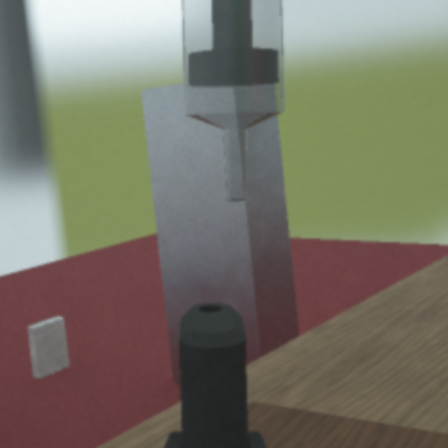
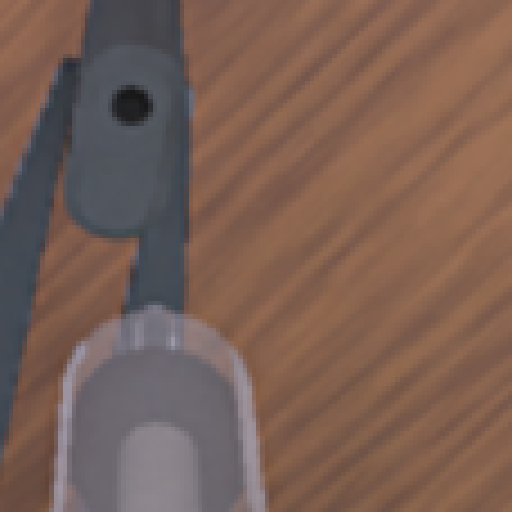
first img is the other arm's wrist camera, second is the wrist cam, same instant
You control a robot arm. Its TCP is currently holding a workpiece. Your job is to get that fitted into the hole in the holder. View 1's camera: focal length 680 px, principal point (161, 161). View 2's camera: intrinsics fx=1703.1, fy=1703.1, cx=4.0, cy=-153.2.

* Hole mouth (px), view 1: (210, 309)
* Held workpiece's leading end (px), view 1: (236, 200)
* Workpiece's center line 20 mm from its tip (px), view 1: (233, 97)
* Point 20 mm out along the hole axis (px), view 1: (207, 219)
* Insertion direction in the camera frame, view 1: [0.03, 1.00, 0.05]
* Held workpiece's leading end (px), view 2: (155, 320)
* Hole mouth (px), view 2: (131, 106)
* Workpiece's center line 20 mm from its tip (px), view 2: (156, 412)
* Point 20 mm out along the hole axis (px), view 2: (130, 166)
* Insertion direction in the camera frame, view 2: [0.08, -0.20, 0.98]
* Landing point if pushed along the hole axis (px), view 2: (153, 226)
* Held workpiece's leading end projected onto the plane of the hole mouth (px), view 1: (239, 329)

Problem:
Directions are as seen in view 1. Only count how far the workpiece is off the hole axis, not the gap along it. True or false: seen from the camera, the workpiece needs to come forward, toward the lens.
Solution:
False

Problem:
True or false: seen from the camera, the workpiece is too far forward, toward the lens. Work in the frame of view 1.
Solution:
True

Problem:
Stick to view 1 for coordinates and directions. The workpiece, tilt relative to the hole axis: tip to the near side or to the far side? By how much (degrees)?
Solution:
0°

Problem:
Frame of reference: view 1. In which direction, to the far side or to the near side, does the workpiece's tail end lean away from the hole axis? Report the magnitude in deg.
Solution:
0°

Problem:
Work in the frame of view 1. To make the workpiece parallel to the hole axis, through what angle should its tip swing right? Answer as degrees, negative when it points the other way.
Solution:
0

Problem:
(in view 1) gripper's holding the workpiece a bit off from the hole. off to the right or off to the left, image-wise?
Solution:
to the right

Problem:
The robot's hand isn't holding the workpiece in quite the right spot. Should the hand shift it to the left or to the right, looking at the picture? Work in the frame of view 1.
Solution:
It should shift it to the left.
